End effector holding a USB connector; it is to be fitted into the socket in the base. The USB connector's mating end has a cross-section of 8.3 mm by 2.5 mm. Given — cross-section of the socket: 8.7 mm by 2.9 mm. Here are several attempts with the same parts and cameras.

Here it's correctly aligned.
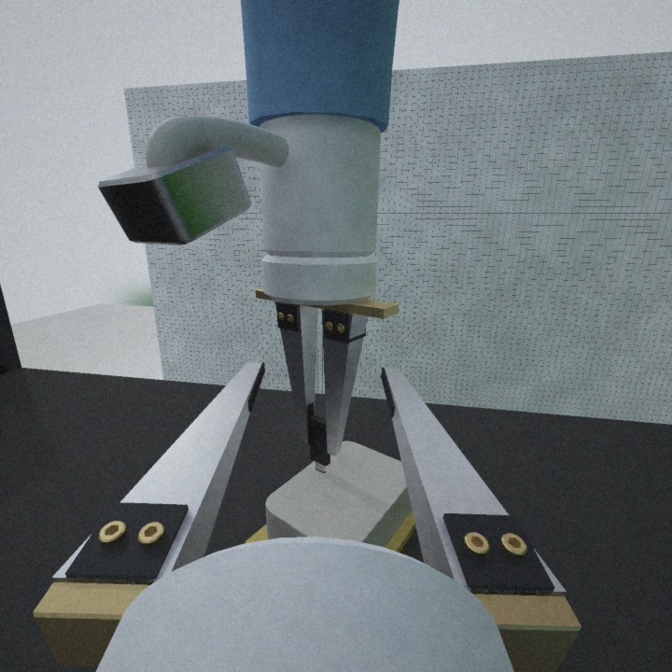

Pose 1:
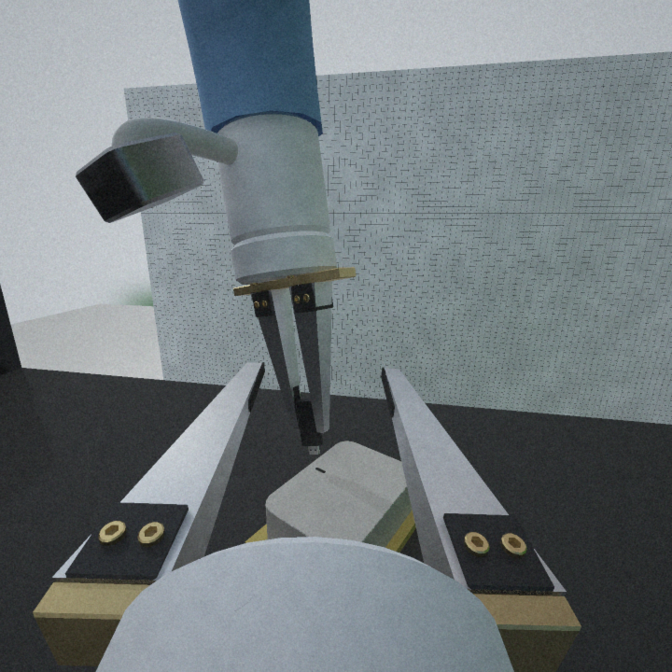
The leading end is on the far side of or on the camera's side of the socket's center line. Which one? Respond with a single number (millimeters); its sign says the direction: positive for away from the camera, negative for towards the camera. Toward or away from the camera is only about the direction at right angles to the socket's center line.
4.3
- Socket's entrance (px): (320, 470)
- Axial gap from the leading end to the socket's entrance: 10.6 mm

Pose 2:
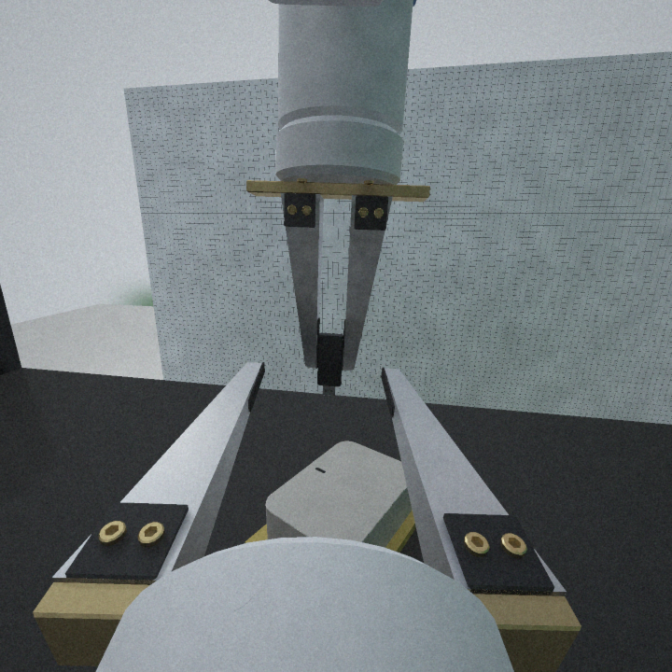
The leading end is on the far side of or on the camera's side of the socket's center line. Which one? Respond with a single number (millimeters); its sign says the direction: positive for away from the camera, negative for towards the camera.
-8.1
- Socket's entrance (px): (320, 470)
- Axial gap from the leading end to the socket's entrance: 62.0 mm

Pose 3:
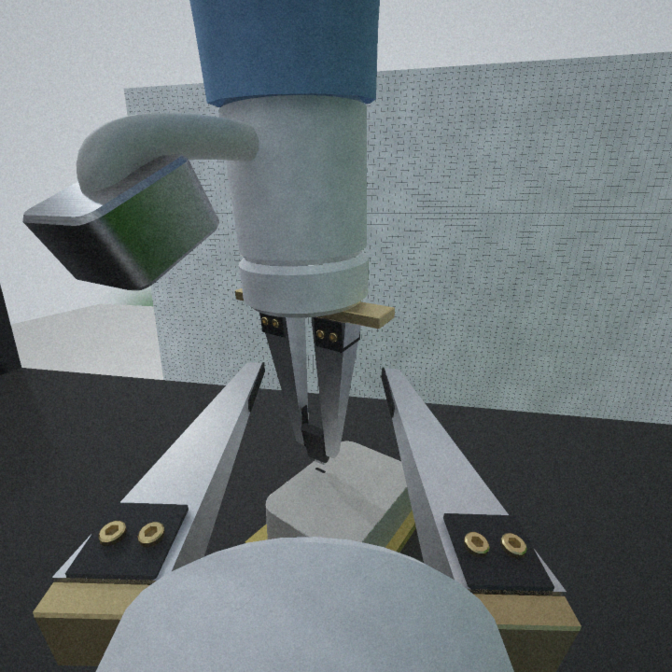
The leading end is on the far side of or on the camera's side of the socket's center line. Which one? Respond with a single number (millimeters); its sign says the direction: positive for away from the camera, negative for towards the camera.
1.6
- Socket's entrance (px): (320, 470)
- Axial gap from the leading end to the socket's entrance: 5.6 mm

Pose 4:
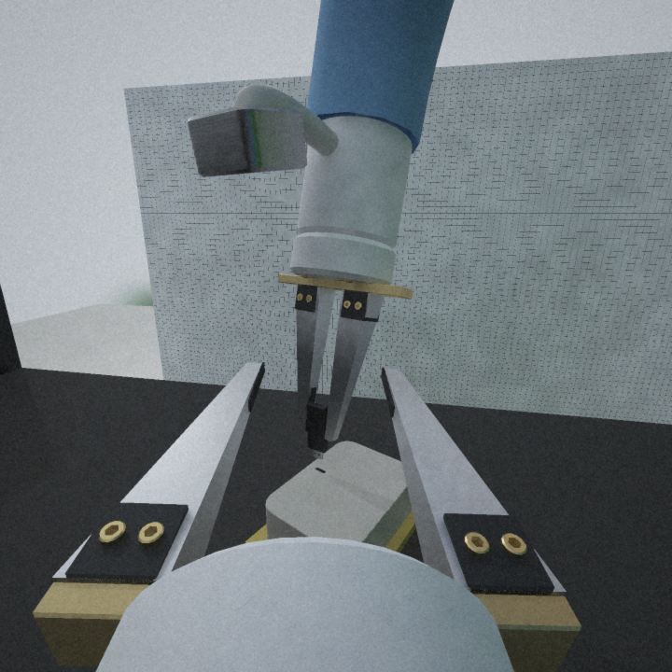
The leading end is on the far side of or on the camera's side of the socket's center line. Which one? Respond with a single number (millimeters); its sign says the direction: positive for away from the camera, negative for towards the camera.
1.2
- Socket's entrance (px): (320, 470)
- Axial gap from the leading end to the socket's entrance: 9.6 mm

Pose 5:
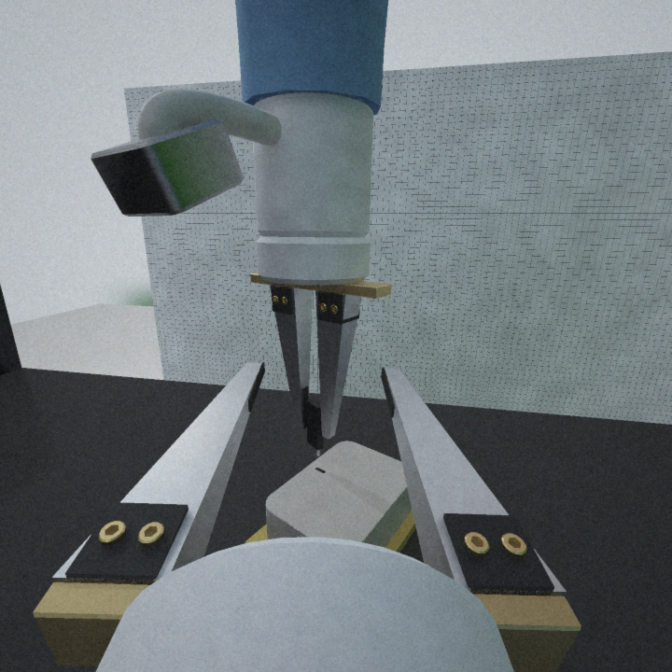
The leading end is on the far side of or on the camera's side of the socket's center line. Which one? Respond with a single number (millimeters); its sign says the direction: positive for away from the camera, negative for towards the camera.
4.4
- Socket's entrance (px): (320, 470)
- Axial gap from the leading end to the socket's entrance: 10.4 mm

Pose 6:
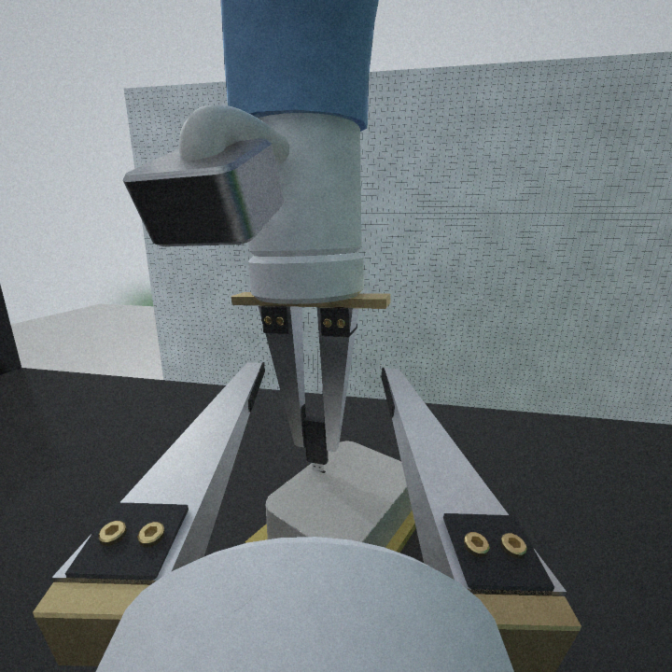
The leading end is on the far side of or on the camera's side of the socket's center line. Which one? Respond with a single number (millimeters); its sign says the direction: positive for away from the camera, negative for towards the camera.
-0.9
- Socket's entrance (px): (320, 470)
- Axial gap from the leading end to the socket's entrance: 1.1 mm

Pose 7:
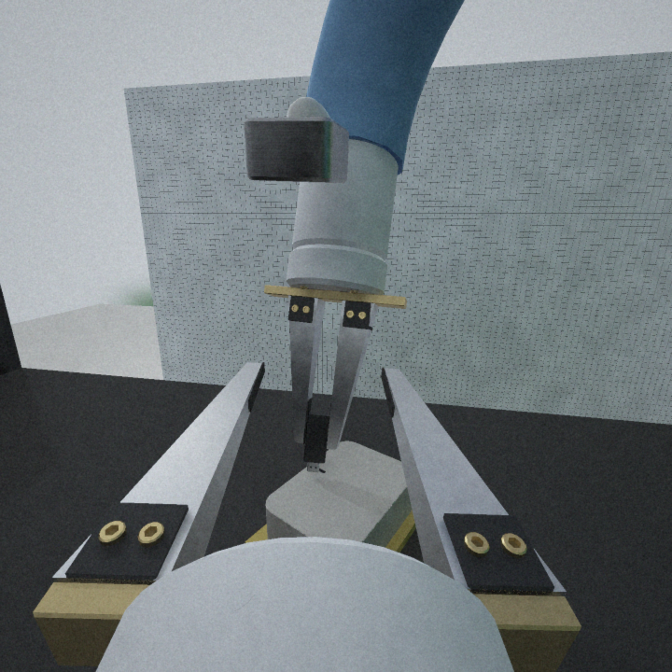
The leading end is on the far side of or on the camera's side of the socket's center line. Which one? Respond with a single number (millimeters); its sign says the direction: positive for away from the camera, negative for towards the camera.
-6.2
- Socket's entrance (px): (320, 470)
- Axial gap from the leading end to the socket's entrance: 3.8 mm
